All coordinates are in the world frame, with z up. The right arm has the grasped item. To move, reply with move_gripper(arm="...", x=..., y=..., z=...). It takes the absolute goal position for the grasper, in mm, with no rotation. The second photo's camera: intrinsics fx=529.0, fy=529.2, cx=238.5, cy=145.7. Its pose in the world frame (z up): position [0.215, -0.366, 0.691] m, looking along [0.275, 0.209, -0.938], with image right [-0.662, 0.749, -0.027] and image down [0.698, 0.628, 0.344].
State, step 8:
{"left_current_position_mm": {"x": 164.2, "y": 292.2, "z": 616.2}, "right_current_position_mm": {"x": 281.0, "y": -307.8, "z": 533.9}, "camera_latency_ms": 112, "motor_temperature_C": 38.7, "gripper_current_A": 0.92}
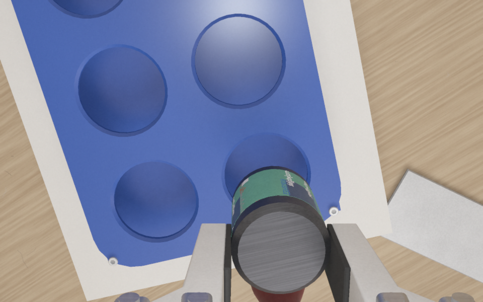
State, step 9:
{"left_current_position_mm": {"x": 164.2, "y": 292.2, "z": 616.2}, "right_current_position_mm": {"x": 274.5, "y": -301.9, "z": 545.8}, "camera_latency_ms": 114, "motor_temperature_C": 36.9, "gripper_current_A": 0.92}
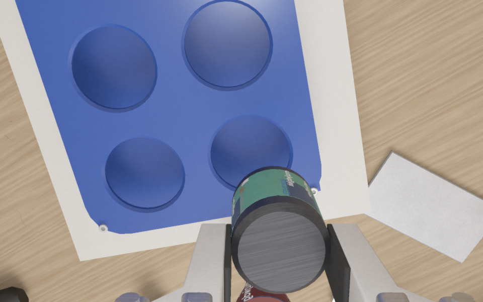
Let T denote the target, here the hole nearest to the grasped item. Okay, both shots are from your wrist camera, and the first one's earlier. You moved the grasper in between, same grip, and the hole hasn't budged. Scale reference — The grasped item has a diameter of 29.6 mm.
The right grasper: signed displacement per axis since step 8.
{"x": -6.5, "y": 5.9, "z": 11.9}
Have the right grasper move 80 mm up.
move_gripper(arm="right", x=274.5, y=-301.9, z=625.8)
